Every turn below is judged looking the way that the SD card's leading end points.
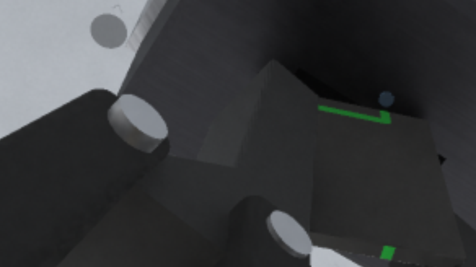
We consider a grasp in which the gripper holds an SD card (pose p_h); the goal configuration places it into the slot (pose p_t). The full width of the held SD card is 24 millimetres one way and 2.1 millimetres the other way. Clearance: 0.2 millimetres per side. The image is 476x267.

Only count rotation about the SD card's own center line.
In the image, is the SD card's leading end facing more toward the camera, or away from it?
Away
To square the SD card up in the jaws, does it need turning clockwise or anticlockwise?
Clockwise
